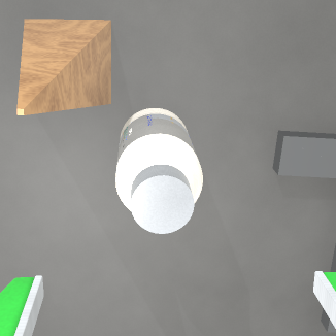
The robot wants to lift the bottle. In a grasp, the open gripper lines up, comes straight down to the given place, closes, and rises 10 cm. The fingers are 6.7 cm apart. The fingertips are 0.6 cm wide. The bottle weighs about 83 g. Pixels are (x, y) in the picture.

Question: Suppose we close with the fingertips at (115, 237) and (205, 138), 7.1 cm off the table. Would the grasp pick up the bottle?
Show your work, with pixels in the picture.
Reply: Way in: clear.
The fingers overlap it by 2.2 cm from their tips.
Width at the pads: 3.5 cm
Once gripped, the pads press on it about 30° from head-on.
Weight: about 83 g
Center of mass: (157, 164), 0.1 cm horizontally from the middle of where it's gripped
The pads can hold that.
Answer: Yes.
